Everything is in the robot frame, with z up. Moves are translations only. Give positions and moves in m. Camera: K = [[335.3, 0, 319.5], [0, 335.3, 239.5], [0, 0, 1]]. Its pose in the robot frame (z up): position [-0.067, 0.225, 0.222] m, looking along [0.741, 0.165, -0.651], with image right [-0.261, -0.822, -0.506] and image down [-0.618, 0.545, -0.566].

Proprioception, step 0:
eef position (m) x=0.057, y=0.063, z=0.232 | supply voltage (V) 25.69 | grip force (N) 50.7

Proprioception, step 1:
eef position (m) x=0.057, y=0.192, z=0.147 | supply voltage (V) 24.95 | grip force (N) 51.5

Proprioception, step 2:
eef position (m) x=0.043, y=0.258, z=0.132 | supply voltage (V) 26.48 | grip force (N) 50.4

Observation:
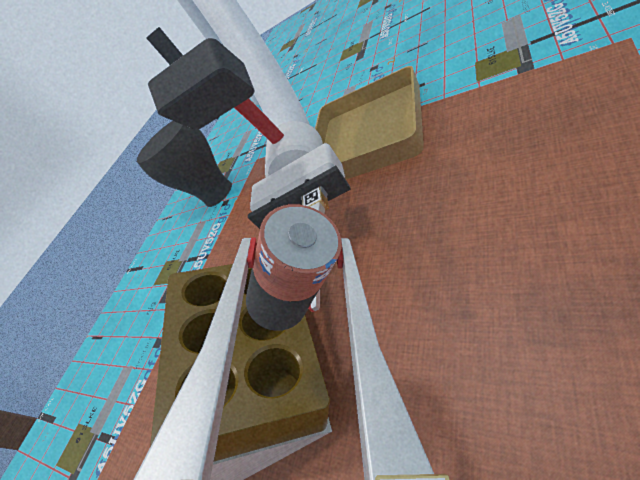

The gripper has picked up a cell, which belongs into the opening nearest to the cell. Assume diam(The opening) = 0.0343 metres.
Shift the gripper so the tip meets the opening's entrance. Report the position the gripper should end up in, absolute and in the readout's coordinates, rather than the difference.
x=0.042, y=0.299, z=0.080
